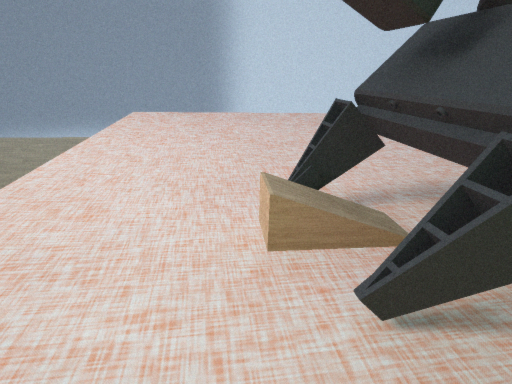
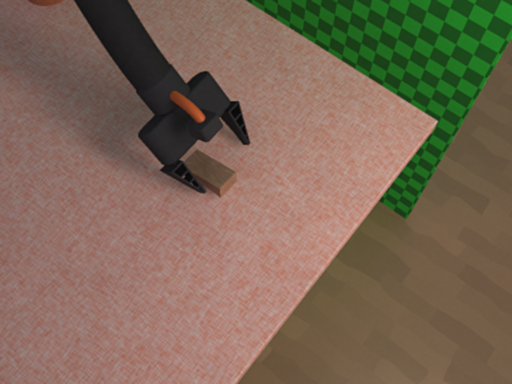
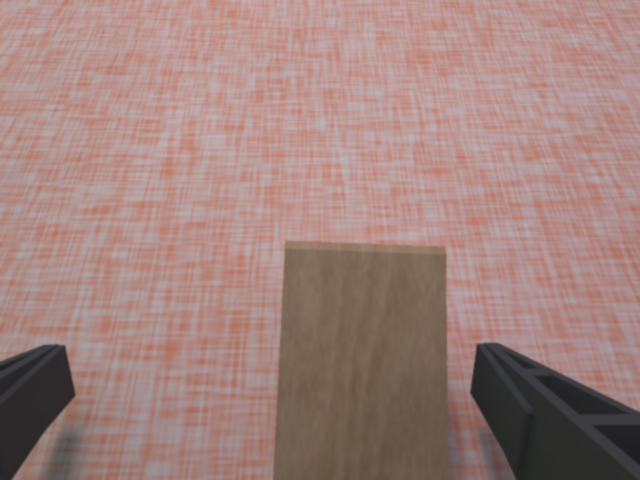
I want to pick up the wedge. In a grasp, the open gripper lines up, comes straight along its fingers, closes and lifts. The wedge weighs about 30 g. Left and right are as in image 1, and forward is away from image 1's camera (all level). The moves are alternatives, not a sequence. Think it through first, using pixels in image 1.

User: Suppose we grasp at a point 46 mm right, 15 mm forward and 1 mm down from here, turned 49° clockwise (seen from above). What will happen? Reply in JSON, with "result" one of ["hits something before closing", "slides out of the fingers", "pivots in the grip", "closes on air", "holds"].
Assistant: Open fingertips: (360, 261) and (419, 199)
Their height above the table: 9 mm
Way in: clear.
The fingers overlap it by 2 mm from their tips.
They meet a corner or a slope.
That's too steep for friction to hold.
Answer: {"result": "slides out of the fingers"}

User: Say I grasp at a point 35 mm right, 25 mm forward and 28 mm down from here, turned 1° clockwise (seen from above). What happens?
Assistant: Open fingertips: (333, 221) and (410, 315)
Their height above the table: -18 mm
Way in: a finger hits the table at (369, 196).
Answer: A finger hits the table on the way in.
